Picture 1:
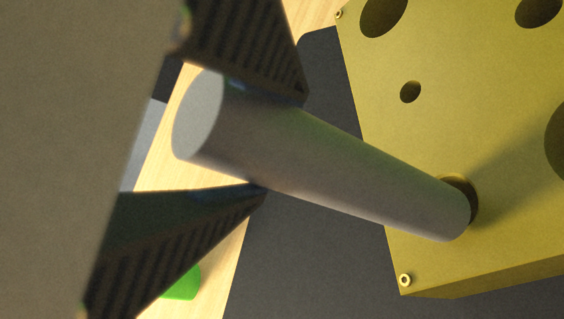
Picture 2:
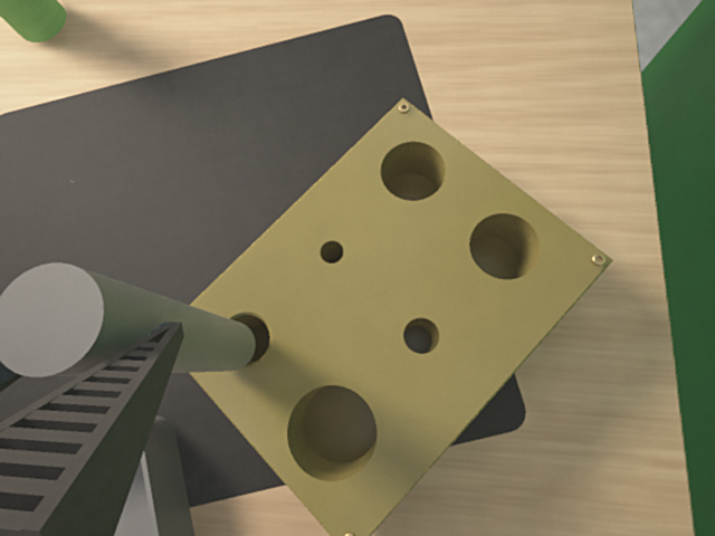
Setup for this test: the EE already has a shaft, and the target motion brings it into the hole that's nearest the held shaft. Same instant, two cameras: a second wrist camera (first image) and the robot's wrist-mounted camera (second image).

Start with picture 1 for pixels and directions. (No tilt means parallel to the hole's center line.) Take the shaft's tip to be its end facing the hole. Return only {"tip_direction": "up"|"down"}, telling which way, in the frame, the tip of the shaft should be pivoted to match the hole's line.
{"tip_direction": "up"}
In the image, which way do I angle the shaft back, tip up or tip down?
Tip up
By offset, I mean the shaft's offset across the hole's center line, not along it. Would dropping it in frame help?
No
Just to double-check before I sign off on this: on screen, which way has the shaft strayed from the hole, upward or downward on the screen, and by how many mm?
Downward, 4.7 mm
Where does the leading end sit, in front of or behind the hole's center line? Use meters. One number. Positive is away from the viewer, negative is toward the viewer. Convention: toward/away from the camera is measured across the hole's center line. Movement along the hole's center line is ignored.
-0.0031
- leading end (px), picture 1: (441,213)
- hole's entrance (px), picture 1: (447,203)
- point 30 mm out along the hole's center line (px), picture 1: (407,189)
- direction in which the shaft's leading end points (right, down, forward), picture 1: [0.75, 0.29, 0.59]
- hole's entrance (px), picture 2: (244,339)
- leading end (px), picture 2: (230,346)
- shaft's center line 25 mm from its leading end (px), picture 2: (211,343)
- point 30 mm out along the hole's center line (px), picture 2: (220,334)
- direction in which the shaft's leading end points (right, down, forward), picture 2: [0.03, 0.24, 0.97]
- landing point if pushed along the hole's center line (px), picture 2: (236,346)
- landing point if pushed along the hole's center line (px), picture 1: (450,216)
